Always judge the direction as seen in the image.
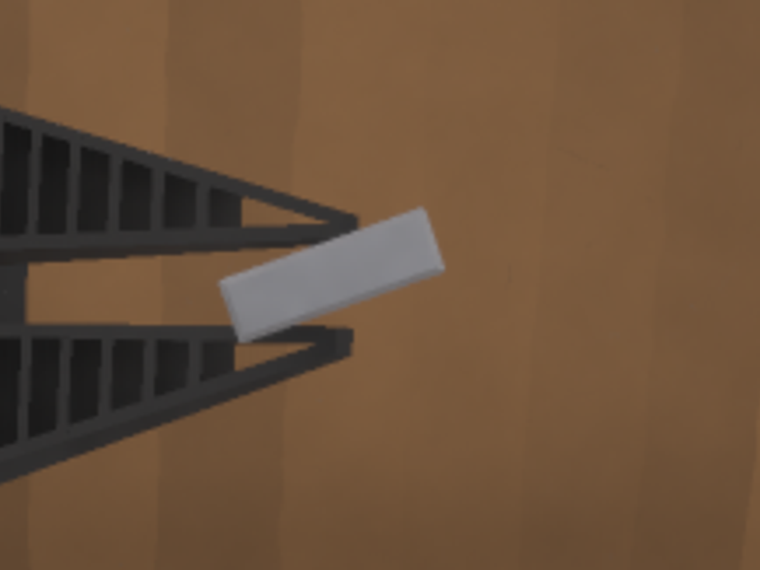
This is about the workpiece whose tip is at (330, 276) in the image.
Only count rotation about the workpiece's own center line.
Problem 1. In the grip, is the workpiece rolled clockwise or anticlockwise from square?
anticlockwise
